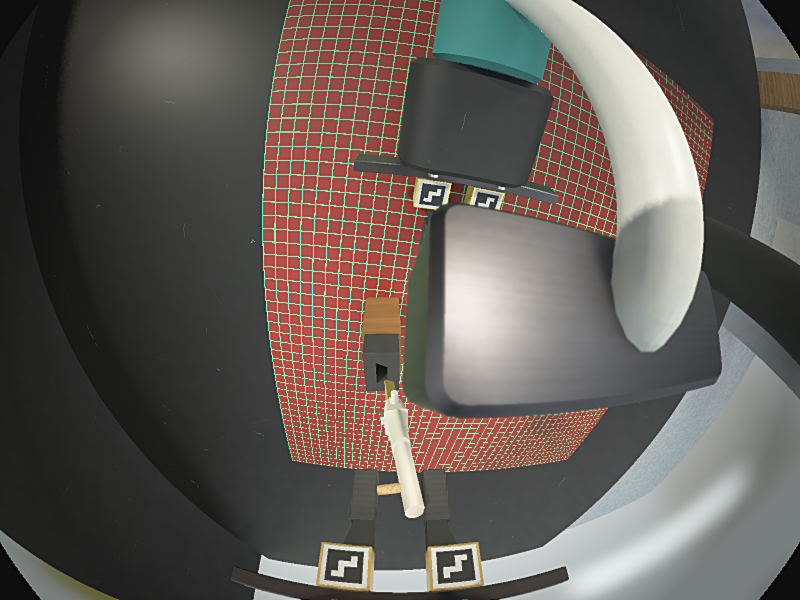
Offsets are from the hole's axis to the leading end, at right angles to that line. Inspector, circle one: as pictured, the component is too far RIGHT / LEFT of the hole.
Right
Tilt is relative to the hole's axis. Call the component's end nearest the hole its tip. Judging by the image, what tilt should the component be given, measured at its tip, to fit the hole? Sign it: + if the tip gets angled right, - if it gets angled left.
7°
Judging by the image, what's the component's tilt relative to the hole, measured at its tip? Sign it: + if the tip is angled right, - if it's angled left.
-7°
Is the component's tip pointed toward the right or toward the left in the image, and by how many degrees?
Toward the left, 7°
